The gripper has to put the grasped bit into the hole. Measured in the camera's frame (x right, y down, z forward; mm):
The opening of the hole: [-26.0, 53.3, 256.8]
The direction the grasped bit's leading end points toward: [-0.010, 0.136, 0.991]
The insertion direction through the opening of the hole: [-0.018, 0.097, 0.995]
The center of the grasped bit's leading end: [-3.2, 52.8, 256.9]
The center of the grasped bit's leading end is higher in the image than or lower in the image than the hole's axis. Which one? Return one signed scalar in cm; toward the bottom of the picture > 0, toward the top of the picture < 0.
-0.1

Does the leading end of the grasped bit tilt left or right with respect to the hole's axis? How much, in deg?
1° right

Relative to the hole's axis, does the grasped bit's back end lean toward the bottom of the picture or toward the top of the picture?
Up

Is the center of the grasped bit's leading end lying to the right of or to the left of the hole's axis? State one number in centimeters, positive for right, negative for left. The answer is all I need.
+2.3
